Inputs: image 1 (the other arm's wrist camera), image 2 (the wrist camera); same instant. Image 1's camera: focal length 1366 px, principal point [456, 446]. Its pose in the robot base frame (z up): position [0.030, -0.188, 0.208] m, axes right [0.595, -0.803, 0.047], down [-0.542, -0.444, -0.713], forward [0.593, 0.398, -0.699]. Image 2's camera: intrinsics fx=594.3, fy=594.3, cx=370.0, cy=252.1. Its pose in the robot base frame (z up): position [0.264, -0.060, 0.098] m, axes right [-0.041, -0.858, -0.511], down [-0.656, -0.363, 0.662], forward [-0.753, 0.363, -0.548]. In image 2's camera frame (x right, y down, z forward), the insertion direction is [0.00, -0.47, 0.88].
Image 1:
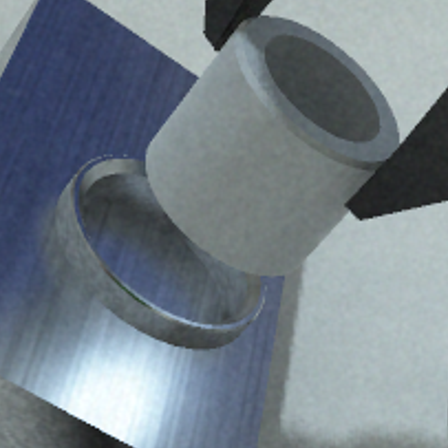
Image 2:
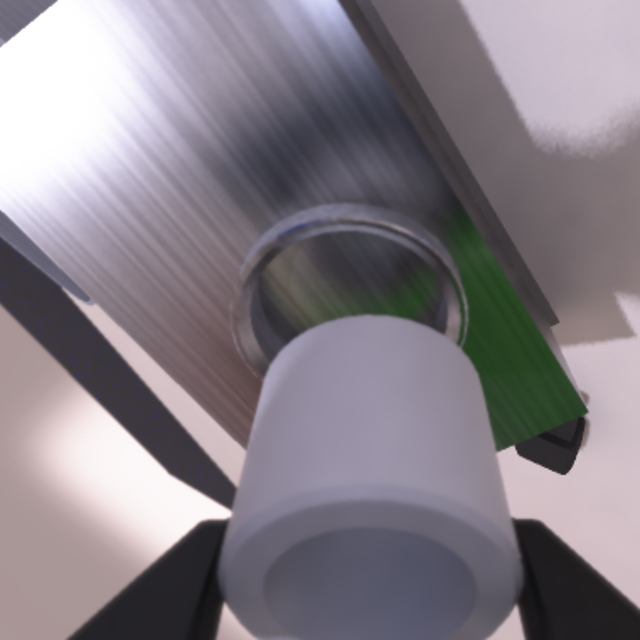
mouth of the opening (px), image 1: [173, 240]
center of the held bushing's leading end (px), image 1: [229, 201]
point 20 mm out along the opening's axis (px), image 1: [231, 172]
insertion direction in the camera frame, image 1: [-0.64, 0.54, 0.54]
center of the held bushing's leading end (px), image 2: [372, 405]
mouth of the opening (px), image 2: [348, 325]
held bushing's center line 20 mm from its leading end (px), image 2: [370, 517]
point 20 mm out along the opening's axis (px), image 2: [344, 402]
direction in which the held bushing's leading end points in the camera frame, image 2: [0.01, -0.49, 0.87]
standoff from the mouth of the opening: 17 mm
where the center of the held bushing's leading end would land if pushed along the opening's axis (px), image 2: [371, 338]
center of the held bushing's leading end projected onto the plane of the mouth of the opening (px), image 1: [178, 260]
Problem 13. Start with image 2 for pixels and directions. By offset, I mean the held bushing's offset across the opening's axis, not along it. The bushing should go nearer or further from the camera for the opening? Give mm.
Nearer, 3 mm.
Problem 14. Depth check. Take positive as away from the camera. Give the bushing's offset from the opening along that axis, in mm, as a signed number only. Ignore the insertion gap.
+3
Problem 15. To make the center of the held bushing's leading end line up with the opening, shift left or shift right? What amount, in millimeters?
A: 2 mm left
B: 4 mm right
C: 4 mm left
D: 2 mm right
C
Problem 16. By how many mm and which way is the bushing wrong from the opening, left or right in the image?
4 mm right
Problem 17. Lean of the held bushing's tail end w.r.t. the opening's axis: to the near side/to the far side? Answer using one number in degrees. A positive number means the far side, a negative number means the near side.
1
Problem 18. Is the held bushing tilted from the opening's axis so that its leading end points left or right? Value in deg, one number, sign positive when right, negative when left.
1
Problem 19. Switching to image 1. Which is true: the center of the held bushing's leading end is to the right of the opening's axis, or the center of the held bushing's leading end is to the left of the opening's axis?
right
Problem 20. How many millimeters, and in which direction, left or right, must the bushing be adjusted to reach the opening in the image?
3 mm, left
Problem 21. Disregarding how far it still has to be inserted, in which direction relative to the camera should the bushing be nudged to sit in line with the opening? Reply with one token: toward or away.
away
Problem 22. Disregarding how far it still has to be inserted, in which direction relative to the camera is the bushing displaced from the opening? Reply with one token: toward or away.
toward
